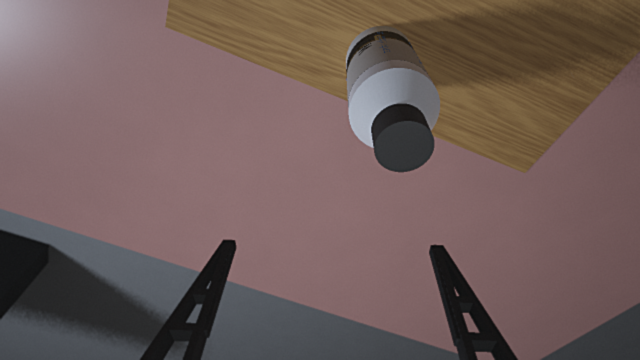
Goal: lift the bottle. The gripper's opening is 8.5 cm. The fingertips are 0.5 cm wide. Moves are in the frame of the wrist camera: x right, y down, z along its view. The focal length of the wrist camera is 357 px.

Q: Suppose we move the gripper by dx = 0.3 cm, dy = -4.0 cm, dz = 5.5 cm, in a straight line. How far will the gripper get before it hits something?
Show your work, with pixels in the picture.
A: Path of the gripper's tip: (331, 245) to (333, 160)
Height above the table: 16.1 cm to 9.3 cm
Nothing is in the way.
Answer: All the way

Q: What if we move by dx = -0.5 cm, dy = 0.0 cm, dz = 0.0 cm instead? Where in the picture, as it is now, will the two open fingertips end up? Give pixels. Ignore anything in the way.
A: (225, 243) and (418, 248)
